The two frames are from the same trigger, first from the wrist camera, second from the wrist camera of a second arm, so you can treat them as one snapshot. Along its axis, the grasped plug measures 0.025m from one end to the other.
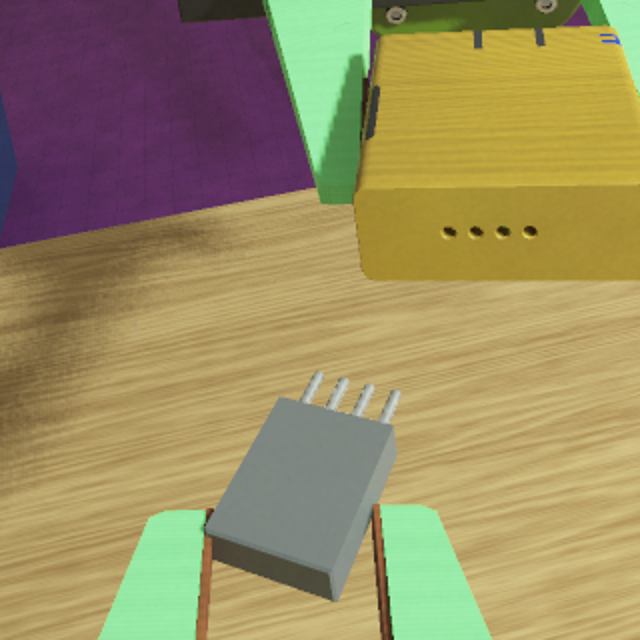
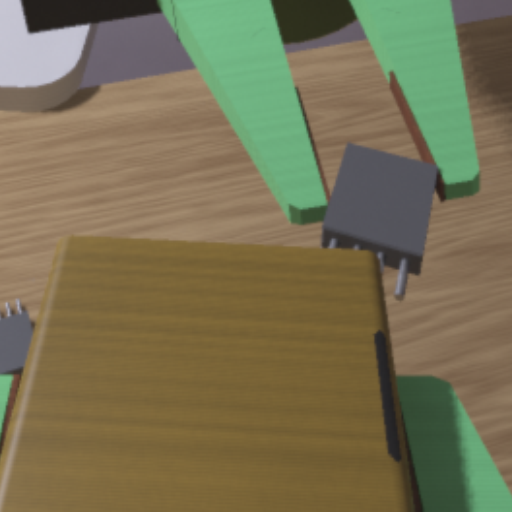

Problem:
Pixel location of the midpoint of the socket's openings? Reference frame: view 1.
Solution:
[489, 232]

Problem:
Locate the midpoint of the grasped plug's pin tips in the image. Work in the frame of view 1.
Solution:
[357, 384]

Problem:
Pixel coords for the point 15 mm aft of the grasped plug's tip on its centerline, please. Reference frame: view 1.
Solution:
[308, 483]

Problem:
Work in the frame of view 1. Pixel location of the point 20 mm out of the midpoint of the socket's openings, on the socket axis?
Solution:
[495, 352]

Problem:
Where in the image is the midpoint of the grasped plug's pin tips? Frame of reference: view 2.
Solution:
[362, 286]

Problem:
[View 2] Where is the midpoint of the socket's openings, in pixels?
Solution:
[237, 287]

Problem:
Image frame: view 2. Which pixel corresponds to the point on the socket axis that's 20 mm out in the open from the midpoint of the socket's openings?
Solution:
[241, 172]

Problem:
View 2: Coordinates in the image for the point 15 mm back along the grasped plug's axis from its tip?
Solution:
[380, 208]

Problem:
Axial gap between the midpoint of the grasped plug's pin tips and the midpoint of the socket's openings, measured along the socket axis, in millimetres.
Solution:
12.8 mm

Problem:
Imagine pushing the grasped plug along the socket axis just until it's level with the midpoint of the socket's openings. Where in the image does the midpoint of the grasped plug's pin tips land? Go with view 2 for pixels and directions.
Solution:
[371, 368]

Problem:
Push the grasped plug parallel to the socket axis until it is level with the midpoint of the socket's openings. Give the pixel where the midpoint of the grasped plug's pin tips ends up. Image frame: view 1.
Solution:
[365, 309]

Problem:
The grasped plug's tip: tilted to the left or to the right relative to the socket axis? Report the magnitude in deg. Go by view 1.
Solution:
16° right

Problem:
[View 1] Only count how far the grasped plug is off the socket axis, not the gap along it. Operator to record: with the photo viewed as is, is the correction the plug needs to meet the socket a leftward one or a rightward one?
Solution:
Rightward

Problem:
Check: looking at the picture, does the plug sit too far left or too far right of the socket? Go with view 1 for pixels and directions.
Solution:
Too far left

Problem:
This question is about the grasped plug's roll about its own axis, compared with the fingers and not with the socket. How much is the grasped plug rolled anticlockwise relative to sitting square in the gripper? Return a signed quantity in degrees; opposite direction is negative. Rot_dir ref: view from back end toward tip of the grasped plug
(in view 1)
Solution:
8

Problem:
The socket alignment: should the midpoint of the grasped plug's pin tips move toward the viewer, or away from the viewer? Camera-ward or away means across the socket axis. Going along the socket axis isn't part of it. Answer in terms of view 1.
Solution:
Toward

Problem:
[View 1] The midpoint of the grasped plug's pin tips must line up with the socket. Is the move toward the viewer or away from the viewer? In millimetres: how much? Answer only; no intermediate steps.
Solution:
14.7 mm toward

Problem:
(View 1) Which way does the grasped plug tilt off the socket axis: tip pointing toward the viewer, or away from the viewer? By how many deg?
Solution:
0°

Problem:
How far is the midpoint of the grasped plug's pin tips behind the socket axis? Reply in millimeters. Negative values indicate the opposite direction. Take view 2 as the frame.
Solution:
14.1
